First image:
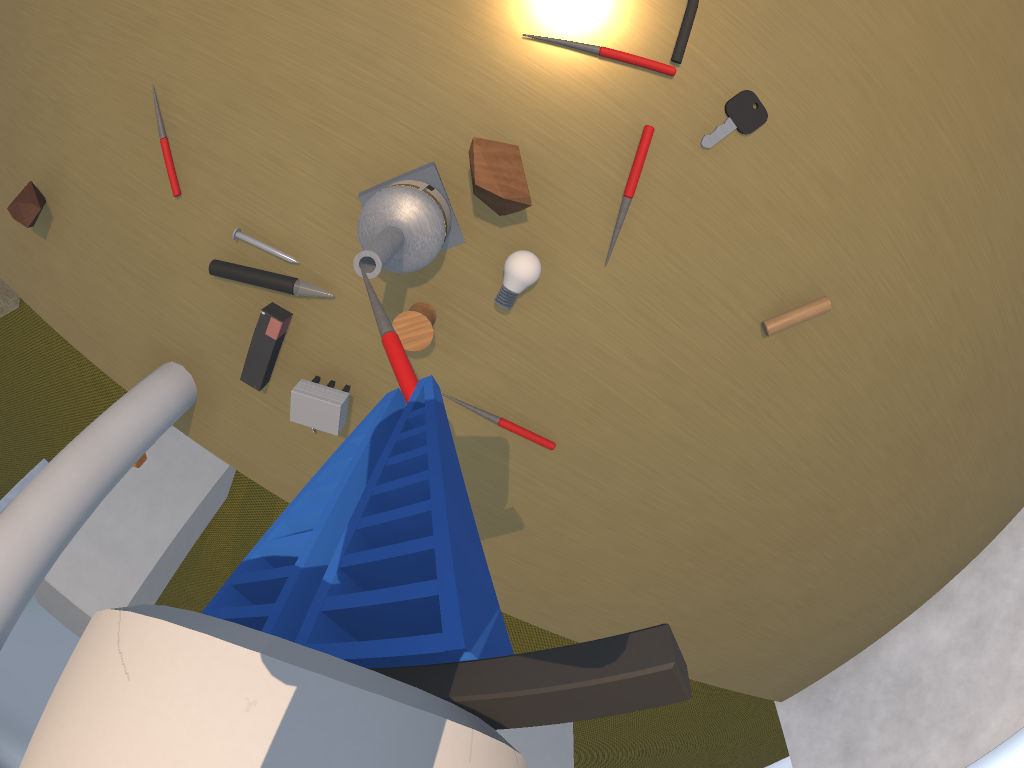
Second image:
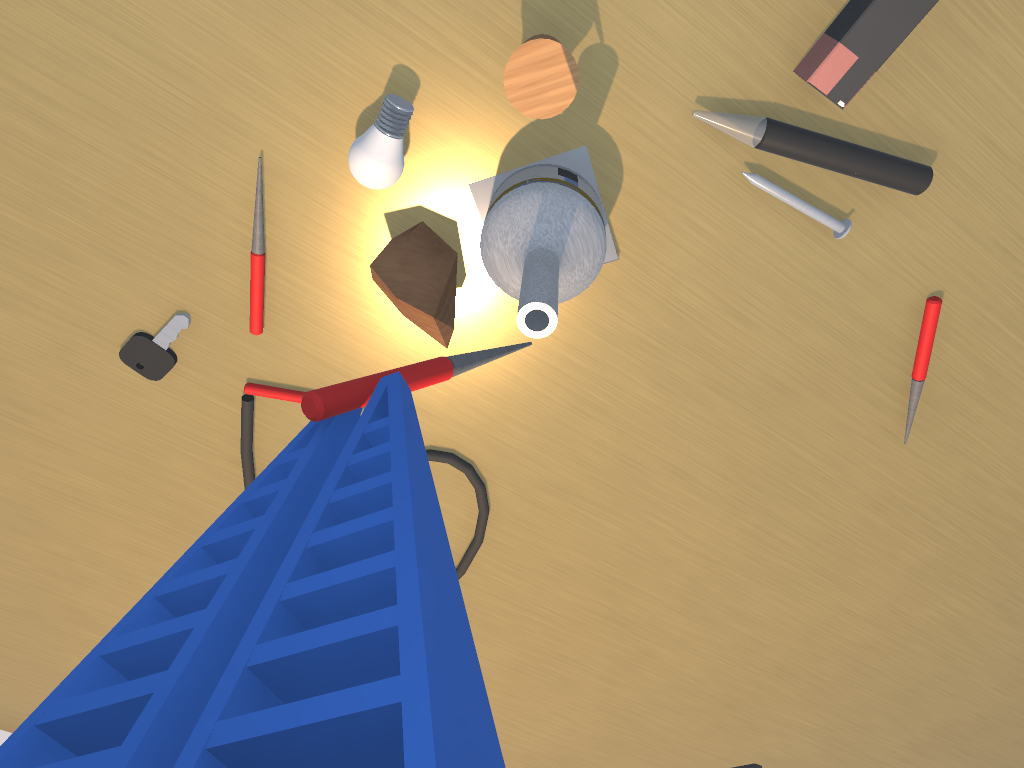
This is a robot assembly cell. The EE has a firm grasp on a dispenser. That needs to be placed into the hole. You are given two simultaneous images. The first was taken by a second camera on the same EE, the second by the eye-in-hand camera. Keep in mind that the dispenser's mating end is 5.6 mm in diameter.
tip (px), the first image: x=362, y=269
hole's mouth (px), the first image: x=367, y=264
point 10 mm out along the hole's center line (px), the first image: x=360, y=272
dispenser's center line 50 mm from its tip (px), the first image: x=393, y=348
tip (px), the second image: x=530, y=343
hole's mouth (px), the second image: x=536, y=320
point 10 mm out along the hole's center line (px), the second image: x=535, y=335
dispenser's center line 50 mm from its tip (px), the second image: x=431, y=372
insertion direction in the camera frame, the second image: [0.07, -0.55, 0.83]
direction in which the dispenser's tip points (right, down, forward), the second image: [0.51, -0.19, 0.84]
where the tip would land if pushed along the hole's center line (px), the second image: x=532, y=325
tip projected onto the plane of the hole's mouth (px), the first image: x=370, y=260

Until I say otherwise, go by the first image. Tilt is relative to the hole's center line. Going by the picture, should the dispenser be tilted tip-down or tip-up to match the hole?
tip-down

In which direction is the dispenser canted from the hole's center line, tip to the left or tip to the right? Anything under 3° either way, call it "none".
left

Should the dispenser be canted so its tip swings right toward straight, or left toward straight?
Right

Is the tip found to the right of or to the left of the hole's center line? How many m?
right, 0.0015 m

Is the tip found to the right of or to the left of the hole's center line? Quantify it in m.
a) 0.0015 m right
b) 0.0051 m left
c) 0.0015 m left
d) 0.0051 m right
a

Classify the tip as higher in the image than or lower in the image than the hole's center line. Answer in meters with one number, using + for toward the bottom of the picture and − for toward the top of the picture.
-0.0018

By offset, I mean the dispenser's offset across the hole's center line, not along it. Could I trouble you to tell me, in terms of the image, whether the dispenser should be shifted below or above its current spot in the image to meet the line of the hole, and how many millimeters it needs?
Below, 1.8 mm

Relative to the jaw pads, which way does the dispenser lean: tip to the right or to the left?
left
